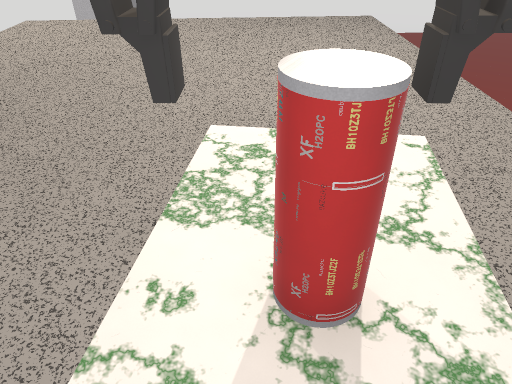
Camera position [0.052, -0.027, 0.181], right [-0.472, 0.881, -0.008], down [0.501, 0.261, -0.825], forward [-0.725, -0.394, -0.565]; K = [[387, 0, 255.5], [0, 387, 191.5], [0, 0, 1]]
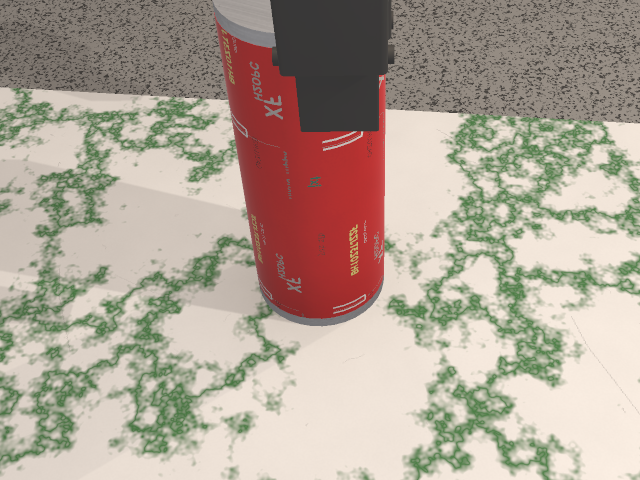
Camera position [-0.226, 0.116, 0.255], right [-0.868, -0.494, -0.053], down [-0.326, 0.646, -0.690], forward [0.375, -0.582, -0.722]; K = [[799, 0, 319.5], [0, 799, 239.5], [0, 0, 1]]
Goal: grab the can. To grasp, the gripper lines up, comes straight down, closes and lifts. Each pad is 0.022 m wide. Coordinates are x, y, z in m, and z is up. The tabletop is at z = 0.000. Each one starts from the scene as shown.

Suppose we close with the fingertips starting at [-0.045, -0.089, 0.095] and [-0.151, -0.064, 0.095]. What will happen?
It's held firmly, and lifts cleanly.

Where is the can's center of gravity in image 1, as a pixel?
[327, 199]

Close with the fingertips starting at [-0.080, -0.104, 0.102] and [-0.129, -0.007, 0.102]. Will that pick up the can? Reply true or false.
true

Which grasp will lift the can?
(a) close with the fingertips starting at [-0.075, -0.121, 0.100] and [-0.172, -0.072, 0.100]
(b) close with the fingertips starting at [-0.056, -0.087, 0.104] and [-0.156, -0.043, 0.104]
(b)

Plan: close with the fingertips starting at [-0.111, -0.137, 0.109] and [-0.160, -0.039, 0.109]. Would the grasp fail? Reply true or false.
true

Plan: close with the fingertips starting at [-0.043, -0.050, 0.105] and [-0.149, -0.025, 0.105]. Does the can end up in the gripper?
No

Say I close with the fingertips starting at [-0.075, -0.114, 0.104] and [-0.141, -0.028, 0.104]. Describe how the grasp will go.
It's held firmly, and lifts cleanly.
